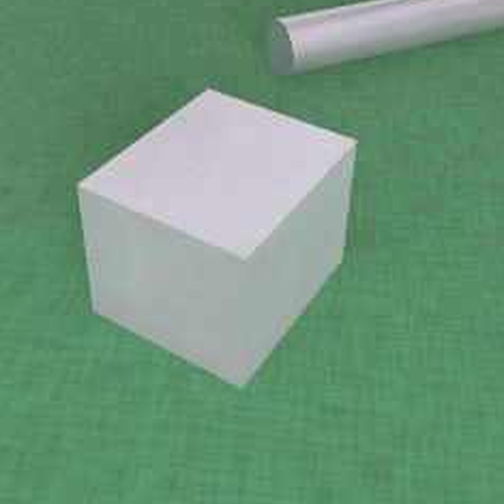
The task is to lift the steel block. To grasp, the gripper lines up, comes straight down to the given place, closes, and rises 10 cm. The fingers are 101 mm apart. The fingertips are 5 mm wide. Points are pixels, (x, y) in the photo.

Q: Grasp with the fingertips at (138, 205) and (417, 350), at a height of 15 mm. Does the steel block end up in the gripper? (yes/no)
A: yes
